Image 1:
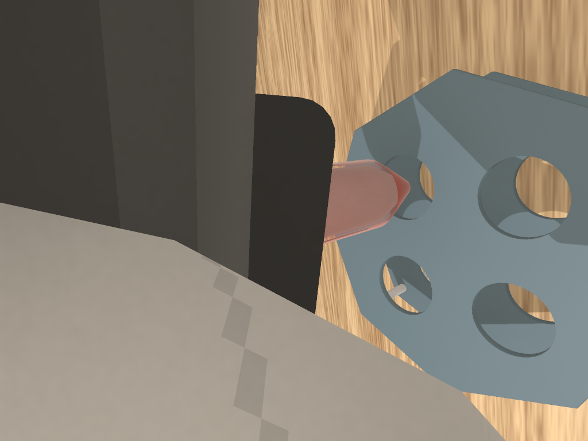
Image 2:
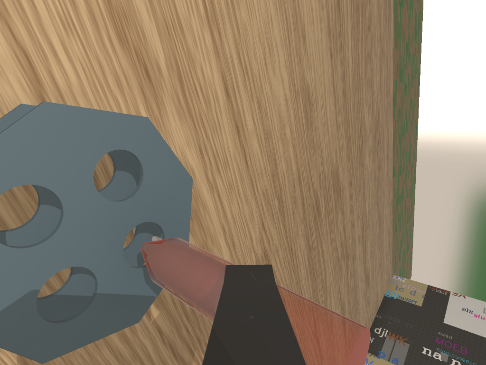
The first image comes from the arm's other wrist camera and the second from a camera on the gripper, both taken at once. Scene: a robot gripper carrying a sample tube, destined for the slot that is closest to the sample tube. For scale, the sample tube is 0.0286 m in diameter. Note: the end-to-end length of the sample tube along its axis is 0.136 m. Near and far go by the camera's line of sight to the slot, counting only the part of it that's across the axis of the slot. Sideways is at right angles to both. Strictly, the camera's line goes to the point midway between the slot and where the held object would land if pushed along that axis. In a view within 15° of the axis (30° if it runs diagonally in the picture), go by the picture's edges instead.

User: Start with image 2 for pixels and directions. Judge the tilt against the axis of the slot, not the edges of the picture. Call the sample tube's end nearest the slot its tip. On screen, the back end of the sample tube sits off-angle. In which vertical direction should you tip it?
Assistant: Up
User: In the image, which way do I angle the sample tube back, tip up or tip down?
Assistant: Tip down
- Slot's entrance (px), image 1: (403, 187)
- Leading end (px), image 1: (403, 187)
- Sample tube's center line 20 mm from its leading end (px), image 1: (376, 192)
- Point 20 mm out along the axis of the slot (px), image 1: (376, 195)
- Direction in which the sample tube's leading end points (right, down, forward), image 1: [0.75, -0.17, 0.63]
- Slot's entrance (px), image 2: (145, 244)
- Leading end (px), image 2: (145, 247)
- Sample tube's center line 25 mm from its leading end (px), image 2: (169, 260)
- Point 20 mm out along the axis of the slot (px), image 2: (164, 253)
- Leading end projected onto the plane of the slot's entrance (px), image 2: (144, 246)
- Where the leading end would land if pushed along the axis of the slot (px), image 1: (405, 186)
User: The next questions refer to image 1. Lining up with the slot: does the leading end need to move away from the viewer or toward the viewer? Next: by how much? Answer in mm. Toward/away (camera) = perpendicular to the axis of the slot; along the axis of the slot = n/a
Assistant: 1.2 mm away
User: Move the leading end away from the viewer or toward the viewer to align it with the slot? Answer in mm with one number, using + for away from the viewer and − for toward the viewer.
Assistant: 1.2
